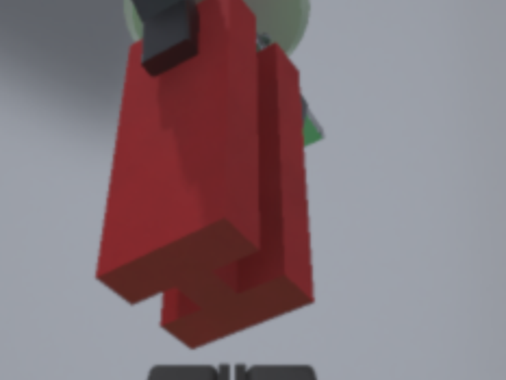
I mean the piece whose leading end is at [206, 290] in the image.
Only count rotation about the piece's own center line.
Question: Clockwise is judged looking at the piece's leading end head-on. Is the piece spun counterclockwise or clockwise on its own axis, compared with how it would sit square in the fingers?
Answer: counterclockwise
